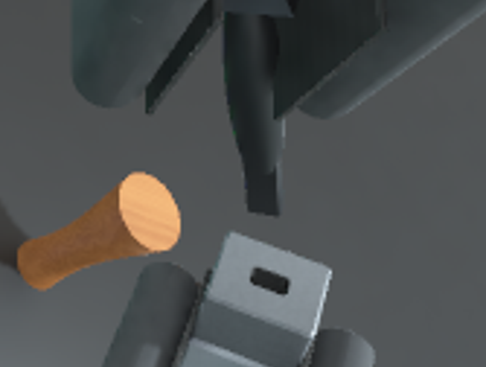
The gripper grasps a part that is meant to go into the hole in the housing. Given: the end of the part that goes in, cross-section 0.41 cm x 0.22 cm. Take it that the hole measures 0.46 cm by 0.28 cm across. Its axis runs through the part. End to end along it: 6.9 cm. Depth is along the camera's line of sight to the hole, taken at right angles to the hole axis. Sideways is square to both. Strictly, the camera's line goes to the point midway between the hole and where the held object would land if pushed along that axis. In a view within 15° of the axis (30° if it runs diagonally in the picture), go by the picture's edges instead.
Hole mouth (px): [269, 280]
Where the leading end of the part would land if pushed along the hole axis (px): [244, 260]
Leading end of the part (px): [265, 208]
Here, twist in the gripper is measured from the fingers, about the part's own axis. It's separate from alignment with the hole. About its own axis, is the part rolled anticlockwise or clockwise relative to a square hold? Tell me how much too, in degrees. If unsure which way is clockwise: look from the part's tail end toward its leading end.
Hard to tell from this view: probably between 41° clockwise and 13° clockwise. A closer look or another angle would help.
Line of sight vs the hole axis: 40°
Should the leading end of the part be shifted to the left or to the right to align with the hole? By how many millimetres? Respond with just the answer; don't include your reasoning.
Right, 3.7 mm
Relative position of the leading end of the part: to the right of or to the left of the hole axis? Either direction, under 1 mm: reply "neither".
Left
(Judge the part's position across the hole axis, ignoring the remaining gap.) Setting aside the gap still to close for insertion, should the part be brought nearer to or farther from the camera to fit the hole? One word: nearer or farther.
nearer
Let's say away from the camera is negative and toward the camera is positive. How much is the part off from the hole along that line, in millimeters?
-1.5 mm
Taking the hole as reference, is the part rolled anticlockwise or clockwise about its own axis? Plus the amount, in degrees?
Can't tell exactly from this view: probably between 14° clockwise and 14° anticlockwise. A closer look or another angle would help.
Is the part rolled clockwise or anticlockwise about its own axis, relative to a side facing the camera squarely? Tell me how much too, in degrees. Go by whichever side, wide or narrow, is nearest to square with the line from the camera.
Can't tell exactly from this view: somewhere between 34° clockwise and 6° clockwise. I'd look again from closer, or from another side.
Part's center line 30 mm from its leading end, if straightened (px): [340, 19]
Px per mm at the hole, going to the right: 8.3
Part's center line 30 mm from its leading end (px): [248, 20]
